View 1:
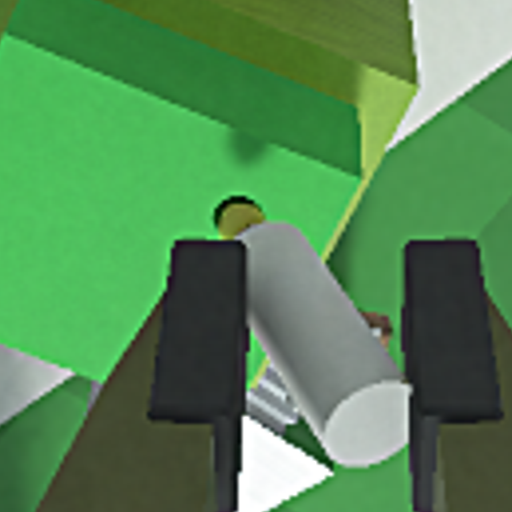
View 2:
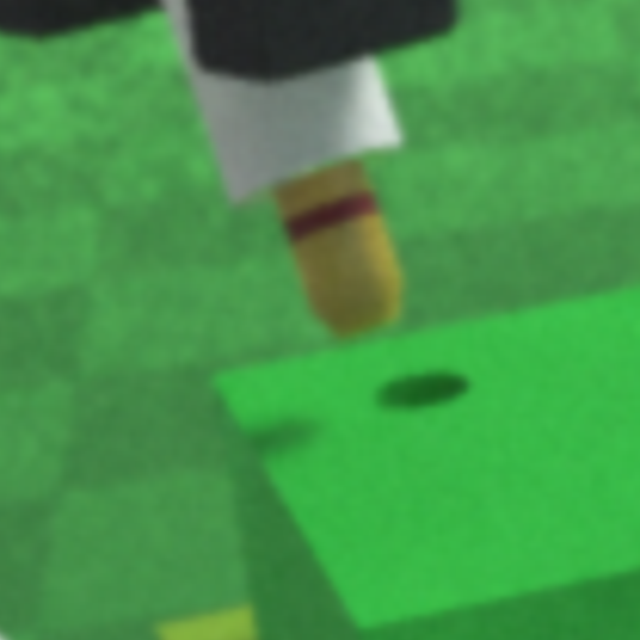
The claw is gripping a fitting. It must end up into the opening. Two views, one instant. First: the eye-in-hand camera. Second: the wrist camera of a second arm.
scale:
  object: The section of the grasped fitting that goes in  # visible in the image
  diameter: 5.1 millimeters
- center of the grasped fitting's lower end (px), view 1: (235, 216)
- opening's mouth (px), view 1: (238, 218)
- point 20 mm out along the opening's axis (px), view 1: (228, 327)
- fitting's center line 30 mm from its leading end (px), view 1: (350, 390)
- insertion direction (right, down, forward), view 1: [0.00, -0.34, 0.94]
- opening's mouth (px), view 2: (420, 391)
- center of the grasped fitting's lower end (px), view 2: (368, 331)
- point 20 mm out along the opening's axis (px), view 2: (369, 16)
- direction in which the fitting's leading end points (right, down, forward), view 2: [0.33, 0.93, 0.16]
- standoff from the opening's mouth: 0.42 cm
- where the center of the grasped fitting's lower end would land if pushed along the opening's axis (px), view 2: (379, 407)
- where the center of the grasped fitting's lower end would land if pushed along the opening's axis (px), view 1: (237, 195)
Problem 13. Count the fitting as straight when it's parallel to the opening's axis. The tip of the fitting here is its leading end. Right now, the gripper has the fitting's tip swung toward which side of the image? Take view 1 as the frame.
Left
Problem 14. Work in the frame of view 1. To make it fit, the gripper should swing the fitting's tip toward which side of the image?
Right
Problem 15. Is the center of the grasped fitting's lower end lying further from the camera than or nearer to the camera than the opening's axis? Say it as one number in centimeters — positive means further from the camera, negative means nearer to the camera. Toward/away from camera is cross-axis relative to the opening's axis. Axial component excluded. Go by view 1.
-0.28
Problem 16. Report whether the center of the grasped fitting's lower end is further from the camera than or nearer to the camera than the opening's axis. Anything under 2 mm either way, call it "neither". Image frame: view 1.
nearer
